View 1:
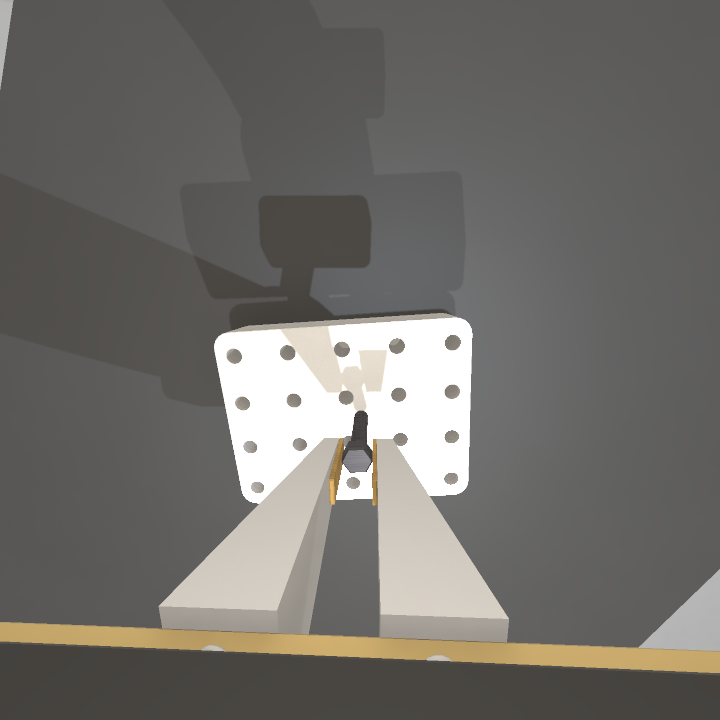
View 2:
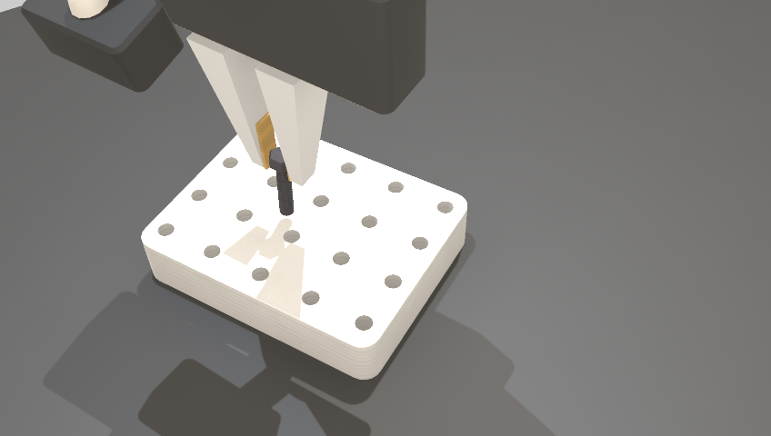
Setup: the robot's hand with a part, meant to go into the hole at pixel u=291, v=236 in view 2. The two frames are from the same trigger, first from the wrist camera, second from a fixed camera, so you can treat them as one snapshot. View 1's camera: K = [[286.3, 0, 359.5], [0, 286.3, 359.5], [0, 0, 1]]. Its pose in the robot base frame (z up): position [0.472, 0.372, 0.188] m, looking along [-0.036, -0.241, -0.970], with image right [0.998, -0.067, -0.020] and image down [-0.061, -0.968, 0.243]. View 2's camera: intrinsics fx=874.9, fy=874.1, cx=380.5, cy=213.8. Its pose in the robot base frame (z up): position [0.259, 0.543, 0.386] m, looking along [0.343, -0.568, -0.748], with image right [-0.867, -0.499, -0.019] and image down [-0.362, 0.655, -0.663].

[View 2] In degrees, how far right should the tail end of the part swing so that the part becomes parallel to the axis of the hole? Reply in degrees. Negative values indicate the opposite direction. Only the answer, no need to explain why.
-2.1
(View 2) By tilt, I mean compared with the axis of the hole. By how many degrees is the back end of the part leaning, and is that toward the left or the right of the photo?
2.1°, toward the right.
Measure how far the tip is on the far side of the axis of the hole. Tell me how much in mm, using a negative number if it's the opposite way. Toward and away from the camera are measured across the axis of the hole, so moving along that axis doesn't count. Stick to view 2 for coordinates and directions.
13
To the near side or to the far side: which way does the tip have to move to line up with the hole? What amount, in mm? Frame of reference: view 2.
near side, 13 mm
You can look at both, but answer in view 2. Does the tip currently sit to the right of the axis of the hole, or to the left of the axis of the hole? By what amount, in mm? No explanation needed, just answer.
0 mm
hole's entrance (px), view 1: (346, 397)
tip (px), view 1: (361, 416)
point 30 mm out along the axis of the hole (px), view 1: (341, 420)
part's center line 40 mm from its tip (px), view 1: (357, 458)
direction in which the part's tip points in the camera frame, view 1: [0.05, -0.27, 0.96]
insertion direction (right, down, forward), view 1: [0.02, -0.24, 0.97]
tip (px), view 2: (287, 210)
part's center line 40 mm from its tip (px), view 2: (282, 157)
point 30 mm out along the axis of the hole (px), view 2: (286, 198)
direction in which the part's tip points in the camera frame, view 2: [-0.02, 0.67, 0.74]
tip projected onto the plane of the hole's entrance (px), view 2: (288, 219)
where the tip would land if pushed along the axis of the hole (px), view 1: (361, 411)
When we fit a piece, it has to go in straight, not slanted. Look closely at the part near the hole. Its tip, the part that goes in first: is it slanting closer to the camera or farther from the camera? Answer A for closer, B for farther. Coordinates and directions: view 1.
A
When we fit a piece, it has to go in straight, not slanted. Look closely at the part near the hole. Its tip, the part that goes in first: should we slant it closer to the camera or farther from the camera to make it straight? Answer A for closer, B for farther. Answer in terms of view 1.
B
